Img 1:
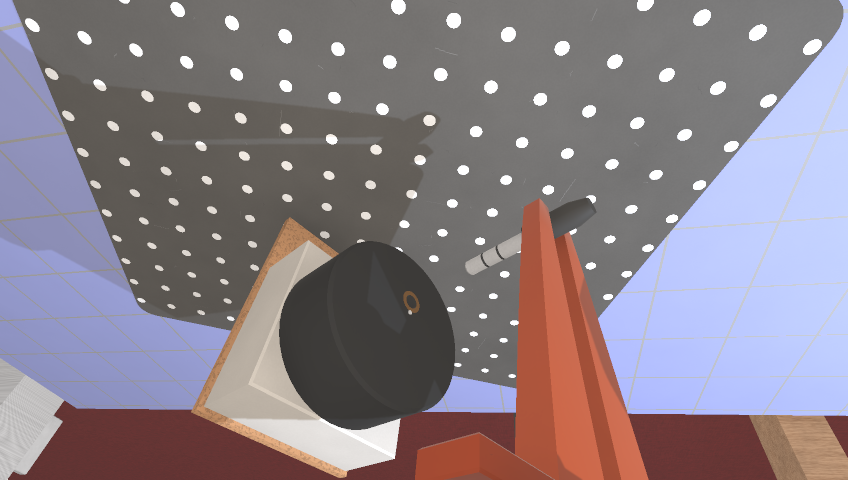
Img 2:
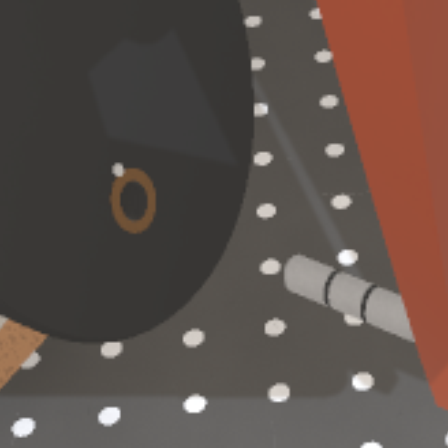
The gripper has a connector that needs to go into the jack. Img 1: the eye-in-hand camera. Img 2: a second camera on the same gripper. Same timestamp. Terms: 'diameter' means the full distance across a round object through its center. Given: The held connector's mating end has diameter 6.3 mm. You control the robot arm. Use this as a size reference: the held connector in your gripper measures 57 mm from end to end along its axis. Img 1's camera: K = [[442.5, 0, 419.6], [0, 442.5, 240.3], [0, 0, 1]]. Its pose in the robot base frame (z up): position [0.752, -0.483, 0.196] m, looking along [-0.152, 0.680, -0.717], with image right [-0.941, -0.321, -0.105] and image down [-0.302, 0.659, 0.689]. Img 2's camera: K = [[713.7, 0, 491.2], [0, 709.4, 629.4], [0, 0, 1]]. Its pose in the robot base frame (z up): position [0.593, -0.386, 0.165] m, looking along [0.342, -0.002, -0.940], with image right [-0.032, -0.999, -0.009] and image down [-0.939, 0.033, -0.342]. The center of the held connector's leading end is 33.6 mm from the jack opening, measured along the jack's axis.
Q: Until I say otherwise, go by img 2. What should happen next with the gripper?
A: Move the connector 0.13 cm up in the image and 0.19 cm towards the camera. Then push it straight in.
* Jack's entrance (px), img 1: (411, 301)
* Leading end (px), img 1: (468, 269)
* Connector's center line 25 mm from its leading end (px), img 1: (517, 243)
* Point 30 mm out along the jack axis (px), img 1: (461, 276)
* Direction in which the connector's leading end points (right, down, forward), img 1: [-0.73, 0.44, 0.51]
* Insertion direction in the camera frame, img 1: [-0.73, 0.43, 0.52]
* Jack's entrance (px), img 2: (134, 201)
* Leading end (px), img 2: (290, 271)
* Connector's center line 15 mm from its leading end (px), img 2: (362, 300)
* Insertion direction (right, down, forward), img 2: [-0.89, -0.42, 0.16]
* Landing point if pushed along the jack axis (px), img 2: (140, 211)
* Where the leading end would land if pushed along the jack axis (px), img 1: (411, 297)
